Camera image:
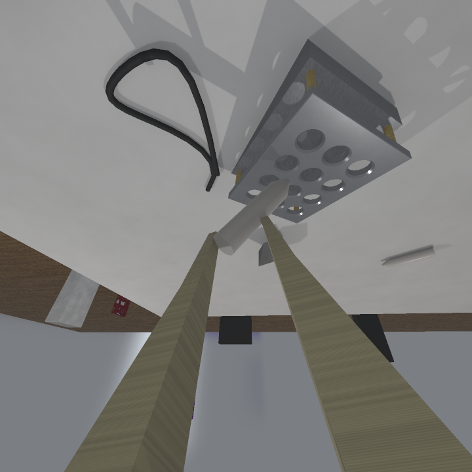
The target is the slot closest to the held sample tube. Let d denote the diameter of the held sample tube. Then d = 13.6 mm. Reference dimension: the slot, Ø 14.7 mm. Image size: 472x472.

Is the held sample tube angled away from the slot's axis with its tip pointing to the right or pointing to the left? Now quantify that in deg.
Right, 29°

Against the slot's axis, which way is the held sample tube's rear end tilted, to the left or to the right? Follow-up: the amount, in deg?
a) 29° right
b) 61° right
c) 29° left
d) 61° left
c

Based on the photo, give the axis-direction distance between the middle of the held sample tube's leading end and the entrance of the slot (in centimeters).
1.36 cm

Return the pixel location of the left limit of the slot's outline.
(275, 165)

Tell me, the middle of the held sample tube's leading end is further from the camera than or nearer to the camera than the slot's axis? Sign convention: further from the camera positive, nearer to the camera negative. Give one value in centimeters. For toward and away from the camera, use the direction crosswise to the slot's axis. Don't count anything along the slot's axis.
+0.09

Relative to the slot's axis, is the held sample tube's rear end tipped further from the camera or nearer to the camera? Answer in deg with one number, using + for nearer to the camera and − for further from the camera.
+19

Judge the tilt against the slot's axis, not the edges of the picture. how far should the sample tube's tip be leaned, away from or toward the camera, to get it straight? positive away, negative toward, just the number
-19°

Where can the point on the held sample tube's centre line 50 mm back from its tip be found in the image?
(242, 226)

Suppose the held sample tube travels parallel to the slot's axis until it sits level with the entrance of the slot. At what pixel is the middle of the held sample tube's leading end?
(287, 165)

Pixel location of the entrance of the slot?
(286, 164)

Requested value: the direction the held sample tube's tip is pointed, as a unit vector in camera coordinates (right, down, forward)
[0.62, -0.62, 0.47]
